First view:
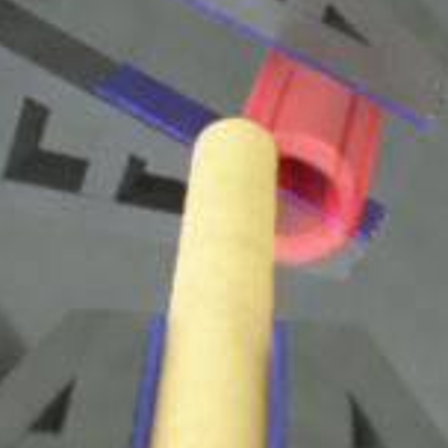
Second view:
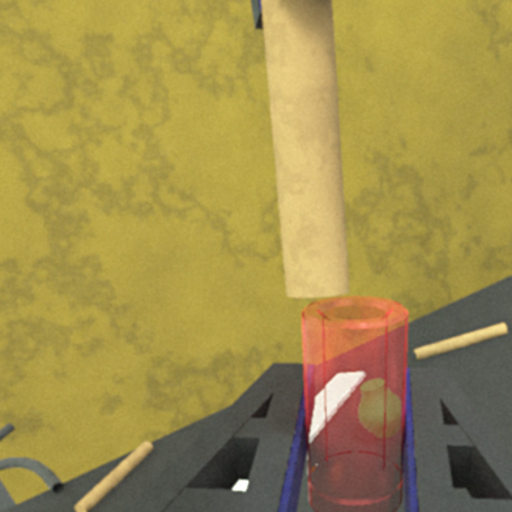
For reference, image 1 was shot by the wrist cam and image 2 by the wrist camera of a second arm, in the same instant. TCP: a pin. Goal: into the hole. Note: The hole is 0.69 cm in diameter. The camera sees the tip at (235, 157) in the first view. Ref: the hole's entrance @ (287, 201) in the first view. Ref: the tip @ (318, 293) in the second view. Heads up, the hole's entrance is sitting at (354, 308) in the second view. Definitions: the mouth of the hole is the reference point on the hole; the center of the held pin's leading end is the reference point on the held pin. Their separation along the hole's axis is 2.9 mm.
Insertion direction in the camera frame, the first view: [0.18, -0.55, 0.81]
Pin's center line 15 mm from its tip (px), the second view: (306, 125)
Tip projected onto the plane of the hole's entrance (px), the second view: (319, 322)
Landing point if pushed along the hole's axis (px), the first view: (242, 139)

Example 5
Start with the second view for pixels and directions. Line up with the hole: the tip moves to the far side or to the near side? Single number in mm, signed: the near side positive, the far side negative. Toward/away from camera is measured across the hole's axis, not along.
-5

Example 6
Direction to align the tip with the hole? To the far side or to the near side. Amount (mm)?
Far side, 5 mm

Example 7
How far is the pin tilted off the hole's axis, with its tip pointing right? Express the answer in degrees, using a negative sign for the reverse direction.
+2.7

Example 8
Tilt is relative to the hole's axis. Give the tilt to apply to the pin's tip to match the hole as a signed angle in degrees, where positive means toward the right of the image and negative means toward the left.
-2.7°

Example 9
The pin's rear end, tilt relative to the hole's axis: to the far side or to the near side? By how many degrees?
Far side, 7.5°

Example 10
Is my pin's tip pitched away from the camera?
No.
